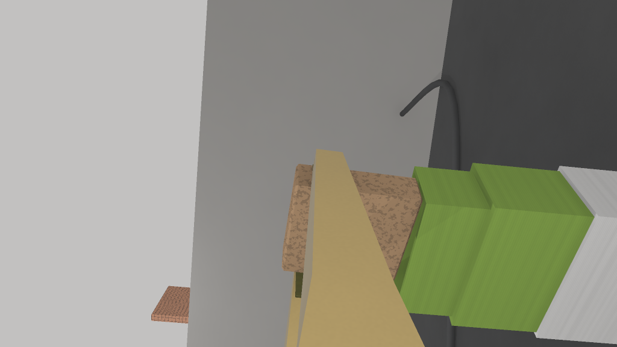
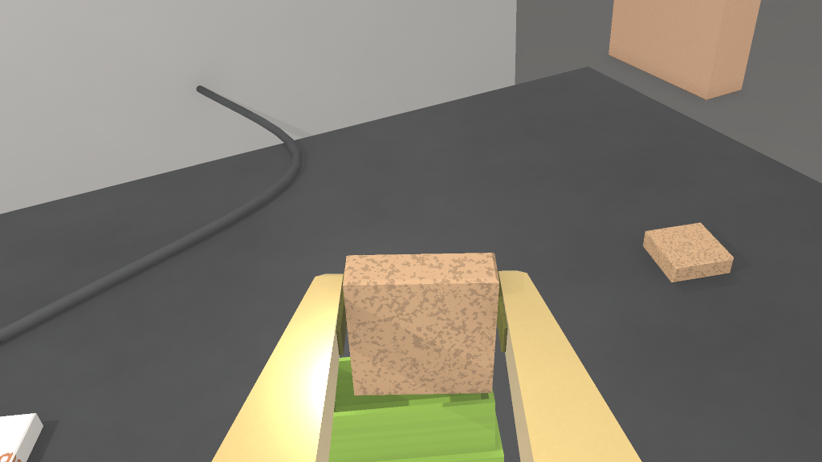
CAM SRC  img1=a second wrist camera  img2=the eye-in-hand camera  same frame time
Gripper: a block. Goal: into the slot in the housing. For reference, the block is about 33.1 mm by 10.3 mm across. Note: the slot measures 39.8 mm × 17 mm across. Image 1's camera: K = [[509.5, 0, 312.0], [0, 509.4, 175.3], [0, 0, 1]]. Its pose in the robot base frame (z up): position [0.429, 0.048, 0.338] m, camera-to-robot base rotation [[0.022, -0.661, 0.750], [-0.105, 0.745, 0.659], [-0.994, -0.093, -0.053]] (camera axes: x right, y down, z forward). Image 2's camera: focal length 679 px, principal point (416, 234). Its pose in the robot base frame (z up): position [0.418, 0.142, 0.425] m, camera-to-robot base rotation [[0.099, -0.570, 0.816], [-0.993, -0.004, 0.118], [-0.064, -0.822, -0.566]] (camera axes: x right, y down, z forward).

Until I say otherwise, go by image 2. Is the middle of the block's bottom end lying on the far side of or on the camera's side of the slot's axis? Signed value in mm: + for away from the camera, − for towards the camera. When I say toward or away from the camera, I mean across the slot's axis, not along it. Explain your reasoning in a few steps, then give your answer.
Image 2: leading end at (422, 380), slot at (405, 379)
Image 1: leading end at (405, 232), slot at (405, 240)
Let g be the gap along the axis, d the offset away from image 2's camera, and s the offset to the right in image 2
s ≈ 4.4 mm
In image 2 it looks -0.5 mm out along the axis: 0.69 g + 0.73 d - 0.01 s = -0.5
In image 1 it looks 0.0 mm out along the axis: 0.97 g + 0.19 d - 0.15 s = 0.0
Solving: g = 1.0 mm, d = -1.6 mm
Answer: -1.6
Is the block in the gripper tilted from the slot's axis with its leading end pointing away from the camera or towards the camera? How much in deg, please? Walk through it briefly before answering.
Leading end at (422, 380)
30 mm back along its center line: (421, 286)
If it were straight, that would be at (414, 285)
The difference has a component of 1.7 px towards the camera
At about 2.84 px/mm, that's 1.7 / 2.84 = 0.6 mm
Its rear end leans asin(0.6 / 30) = 1° that way, so its leading end points away from the camera
Answer: 1 degree away
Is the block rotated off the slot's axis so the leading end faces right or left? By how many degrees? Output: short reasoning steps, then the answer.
Leading end at (422, 380)
30 mm back along its center line: (421, 286)
If it were straight, that would be at (414, 285)
The difference has a component of 6.0 px right
At about 4.51 px/mm, that's 6.0 / 4.51 = 1.3 mm
Its rear end leans asin(1.3 / 30) = 2° that way, so its leading end points left
Answer: 2 degrees left
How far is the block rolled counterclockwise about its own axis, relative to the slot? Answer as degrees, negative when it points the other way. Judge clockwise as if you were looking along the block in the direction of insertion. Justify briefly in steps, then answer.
Across its leading end, its midline runs from (358, 381) to (486, 378)
Matched to the slot, that would run from (358, 383) to (486, 376)
So it's rolled about 3° clockwise
Answer: -3
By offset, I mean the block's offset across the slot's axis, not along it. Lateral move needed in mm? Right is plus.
-4.4 mm
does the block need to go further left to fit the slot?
yes
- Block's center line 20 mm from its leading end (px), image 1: (340, 224)
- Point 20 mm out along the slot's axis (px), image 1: (341, 234)
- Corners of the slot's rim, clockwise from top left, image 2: (327, 362), (479, 349), (489, 398), (323, 413)
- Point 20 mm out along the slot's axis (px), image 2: (398, 319)
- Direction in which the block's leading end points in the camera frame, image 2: [0.02, 0.81, 0.58]
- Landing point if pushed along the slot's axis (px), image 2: (423, 382)
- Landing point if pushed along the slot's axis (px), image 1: (408, 232)
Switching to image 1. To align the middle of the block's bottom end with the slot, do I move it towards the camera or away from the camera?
Away
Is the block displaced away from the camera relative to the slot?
No
